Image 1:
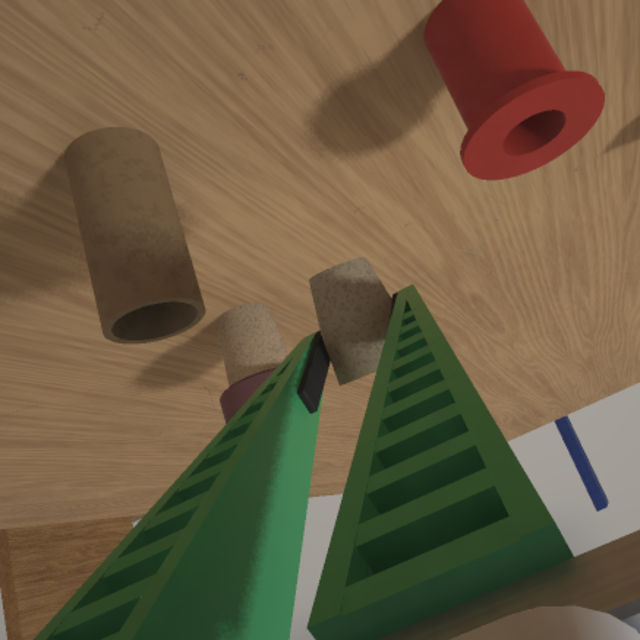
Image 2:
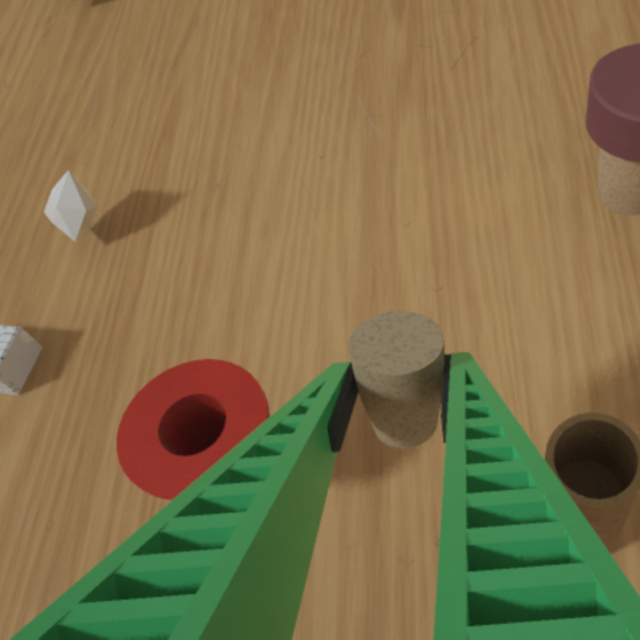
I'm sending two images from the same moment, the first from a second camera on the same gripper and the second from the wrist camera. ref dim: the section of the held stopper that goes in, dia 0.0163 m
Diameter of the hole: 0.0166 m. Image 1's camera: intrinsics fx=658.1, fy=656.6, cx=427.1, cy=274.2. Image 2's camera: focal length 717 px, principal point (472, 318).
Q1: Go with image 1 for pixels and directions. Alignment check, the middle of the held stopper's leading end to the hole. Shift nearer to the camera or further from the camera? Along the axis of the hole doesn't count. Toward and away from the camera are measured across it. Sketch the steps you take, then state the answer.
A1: Image 1: leading end at (337, 269), hole at (155, 321)
Image 2: leading end at (406, 423), hole at (595, 458)
Let g be the gap along the axis, d the offset away from image 1's camera, and s the offset to the right in image 1
s ≈ 37.5 mm
In image 1 it looks -1.8 mm out along the axis: 0.91 g + 0.41 d - 0.06 s = -1.8
In image 2 it looks -3.5 mm out along the axis: 0.38 g + 0.92 d + 0.04 s = -3.5
Solving: g = 3.6 mm, d = -6.9 mm
So: further
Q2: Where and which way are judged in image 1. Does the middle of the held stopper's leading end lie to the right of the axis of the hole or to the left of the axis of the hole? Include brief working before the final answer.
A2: Leading end at (337, 269), hole at (155, 321)
Gap along the axis ≈ 3.6 mm
Pushed straight in, it lands at (332, 254)
Its miss has a component of 188.3 px to the right
Scale that way ≈ 5.03 px/mm
Offset = 188.3 / 5.03 = 37.4 mm
So: right
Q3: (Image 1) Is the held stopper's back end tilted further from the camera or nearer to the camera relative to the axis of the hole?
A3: further
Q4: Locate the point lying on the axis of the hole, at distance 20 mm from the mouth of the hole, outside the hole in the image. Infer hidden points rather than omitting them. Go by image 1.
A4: (179, 413)
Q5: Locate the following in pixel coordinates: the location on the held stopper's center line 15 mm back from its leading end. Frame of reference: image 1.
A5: (365, 335)
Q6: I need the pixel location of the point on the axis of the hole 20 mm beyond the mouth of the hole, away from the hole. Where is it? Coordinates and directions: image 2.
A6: (606, 415)
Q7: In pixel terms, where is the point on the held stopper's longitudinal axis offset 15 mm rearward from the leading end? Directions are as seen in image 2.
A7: (399, 370)
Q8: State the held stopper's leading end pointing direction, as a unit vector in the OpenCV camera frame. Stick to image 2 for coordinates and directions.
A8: [0.02, 0.76, 0.65]
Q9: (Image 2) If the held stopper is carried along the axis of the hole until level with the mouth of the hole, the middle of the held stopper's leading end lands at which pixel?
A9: (408, 430)
